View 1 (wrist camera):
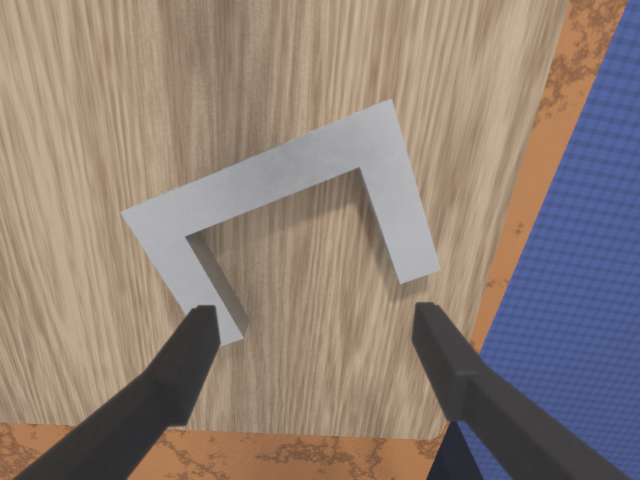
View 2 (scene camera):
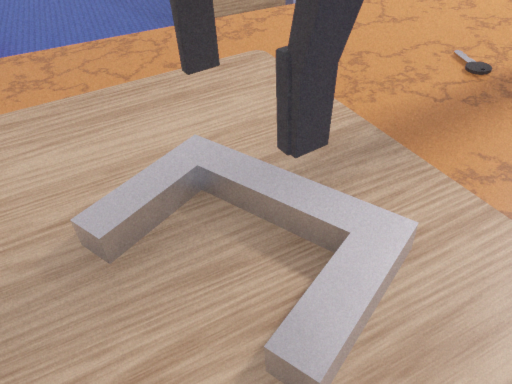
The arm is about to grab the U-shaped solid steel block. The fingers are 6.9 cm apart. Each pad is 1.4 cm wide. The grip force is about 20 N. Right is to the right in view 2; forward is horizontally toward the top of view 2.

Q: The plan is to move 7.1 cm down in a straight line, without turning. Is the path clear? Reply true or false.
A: true
